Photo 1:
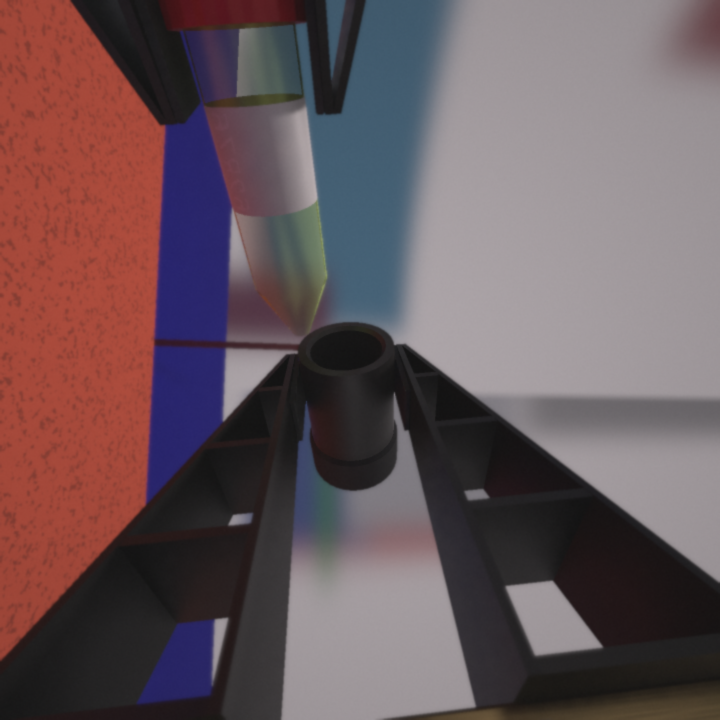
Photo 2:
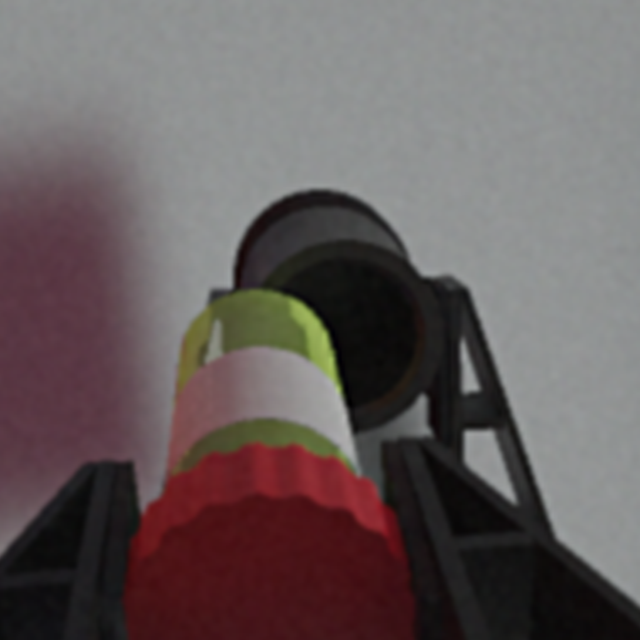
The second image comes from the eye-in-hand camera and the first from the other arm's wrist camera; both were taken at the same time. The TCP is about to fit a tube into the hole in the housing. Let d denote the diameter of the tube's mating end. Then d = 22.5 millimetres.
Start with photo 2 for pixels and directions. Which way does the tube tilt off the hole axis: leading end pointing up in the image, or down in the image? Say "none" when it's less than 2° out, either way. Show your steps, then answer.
Leading end at (252, 319)
50 mm back along its center line: (260, 450)
If it were straight, that would be at (261, 409)
The difference has a component of 41.0 px down in the image
At about 7.74 px/mm, that's 41.0 / 7.74 = 5.3 mm
Its rear end leans asin(5.3 / 50) = 6° that way, so its leading end points up in the image
So: up
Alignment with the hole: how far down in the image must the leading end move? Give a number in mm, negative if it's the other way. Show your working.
Leading end at (252, 319), hole at (344, 339)
Gap along the axis ≈ 4.1 mm
Pushed straight in, it lands at (252, 313)
Its miss has a component of 27.6 px up in the image
Scale that way ≈ 5.9 px/mm
Offset = 27.6 / 5.9 = 4.7 mm
So: 4.7
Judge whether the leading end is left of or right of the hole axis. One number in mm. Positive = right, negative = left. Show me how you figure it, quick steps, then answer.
Leading end at (252, 319), hole at (344, 339)
Gap along the axis ≈ 4.1 mm
Pushed straight in, it lands at (252, 313)
Its miss has a component of 92.0 px left
Scale that way ≈ 6.02 px/mm
Offset = 92.0 / 6.02 = 15.3 mm
So: -15.3
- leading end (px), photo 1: (301, 331)
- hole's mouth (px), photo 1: (345, 346)
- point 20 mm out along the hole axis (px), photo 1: (341, 292)
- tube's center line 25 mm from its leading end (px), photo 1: (288, 266)
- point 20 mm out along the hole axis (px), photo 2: (356, 371)
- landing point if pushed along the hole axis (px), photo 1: (303, 341)
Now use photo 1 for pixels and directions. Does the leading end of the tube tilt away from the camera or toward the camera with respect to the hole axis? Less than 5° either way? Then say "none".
away
